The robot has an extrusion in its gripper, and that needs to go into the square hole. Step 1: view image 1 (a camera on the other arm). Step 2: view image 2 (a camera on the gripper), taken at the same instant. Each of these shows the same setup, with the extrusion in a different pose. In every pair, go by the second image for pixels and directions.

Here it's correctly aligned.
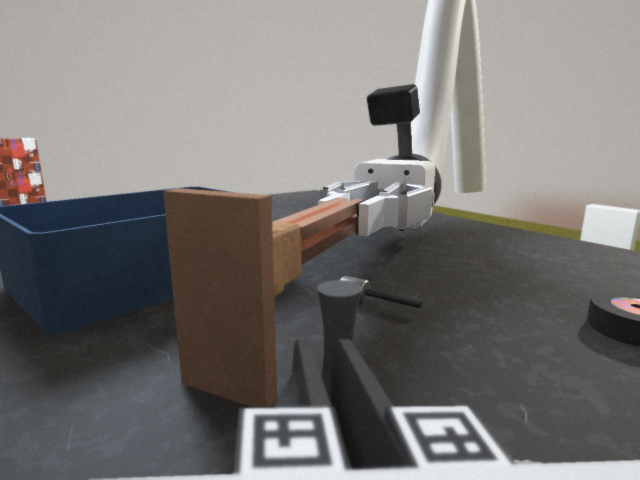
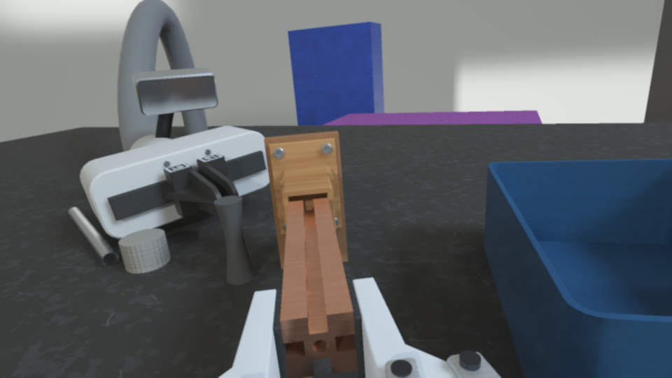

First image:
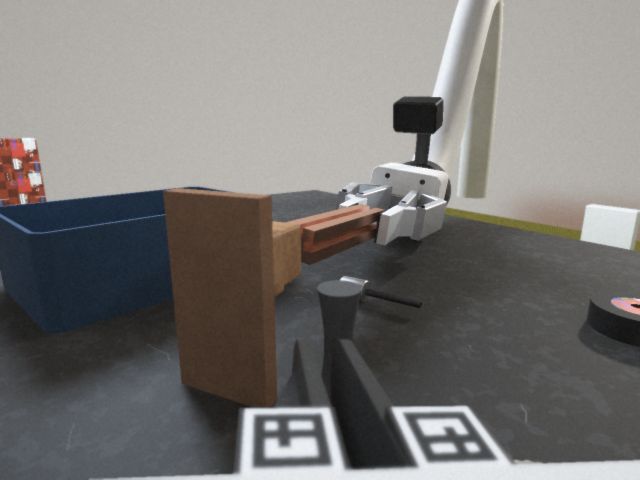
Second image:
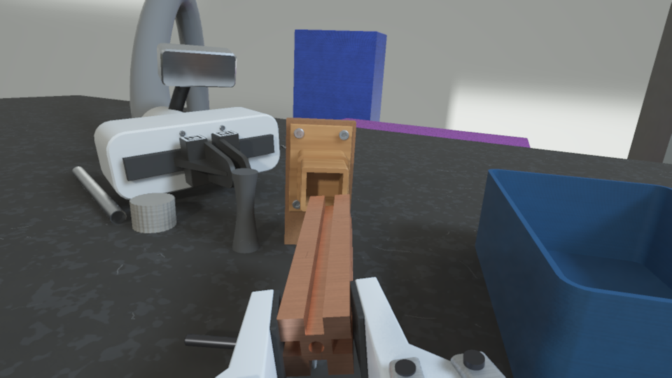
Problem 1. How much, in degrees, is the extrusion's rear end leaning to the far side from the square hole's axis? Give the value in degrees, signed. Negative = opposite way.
0.2
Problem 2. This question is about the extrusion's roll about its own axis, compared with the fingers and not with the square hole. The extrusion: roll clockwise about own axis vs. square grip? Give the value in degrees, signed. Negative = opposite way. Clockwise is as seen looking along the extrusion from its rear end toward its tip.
-0.1

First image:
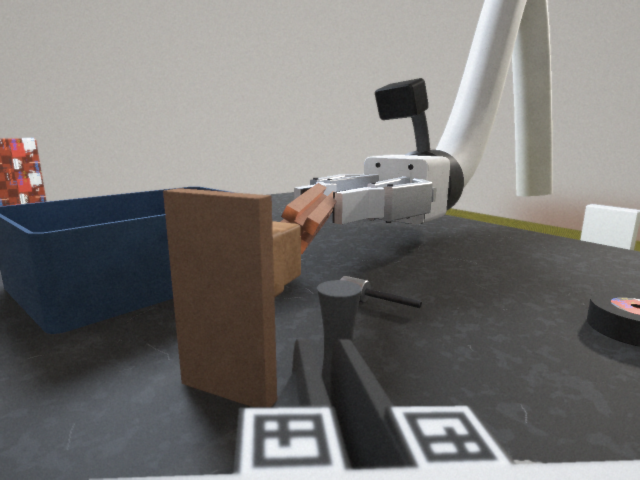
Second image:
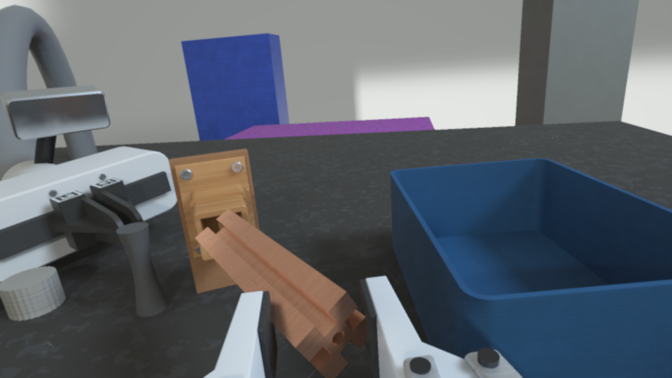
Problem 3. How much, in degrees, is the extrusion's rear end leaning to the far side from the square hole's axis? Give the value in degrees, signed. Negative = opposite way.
-0.3
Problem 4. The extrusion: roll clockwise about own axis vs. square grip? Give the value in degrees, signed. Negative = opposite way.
-28.7

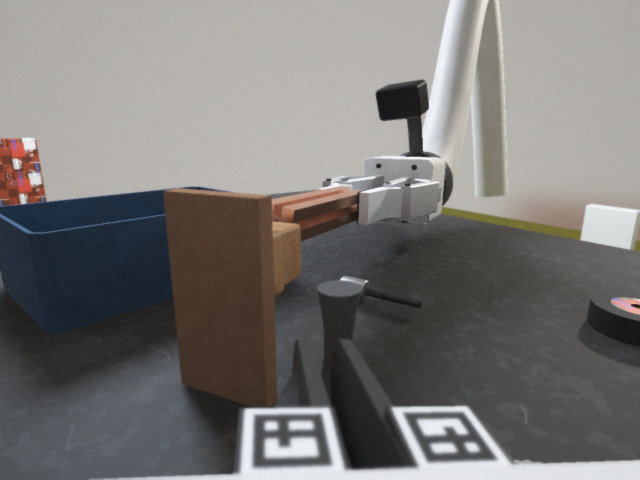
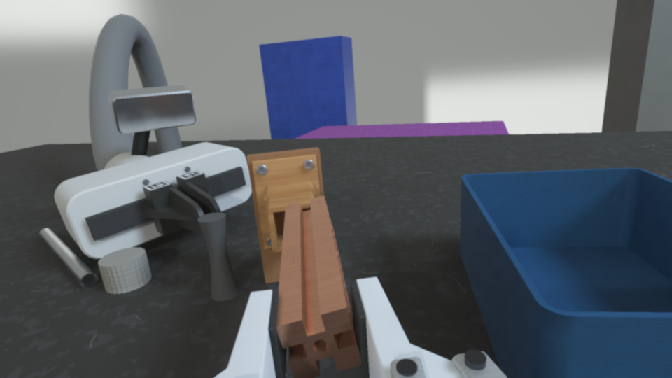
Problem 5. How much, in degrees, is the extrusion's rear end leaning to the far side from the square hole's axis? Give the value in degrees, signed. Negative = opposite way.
1.0
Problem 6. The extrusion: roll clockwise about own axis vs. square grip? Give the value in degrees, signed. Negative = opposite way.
-9.4
